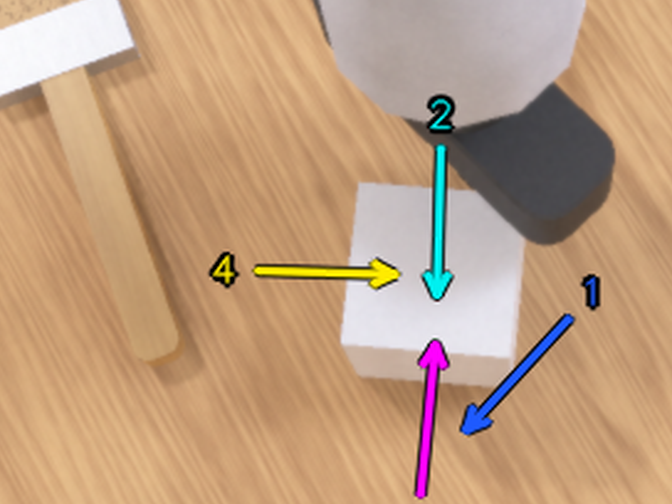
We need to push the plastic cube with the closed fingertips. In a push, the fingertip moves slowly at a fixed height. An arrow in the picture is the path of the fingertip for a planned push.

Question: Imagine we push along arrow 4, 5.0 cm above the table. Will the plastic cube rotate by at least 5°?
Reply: No
